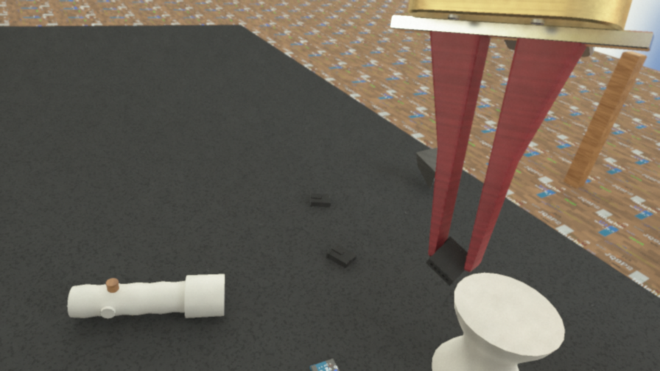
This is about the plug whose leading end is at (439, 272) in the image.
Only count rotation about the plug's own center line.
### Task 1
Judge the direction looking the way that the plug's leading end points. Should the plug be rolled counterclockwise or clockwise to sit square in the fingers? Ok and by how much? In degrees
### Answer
28° clockwise
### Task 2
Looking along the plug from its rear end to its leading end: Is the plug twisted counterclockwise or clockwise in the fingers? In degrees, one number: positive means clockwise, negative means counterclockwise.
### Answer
-28
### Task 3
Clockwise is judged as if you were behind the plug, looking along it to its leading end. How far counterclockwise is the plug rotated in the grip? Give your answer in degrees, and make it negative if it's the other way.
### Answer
28
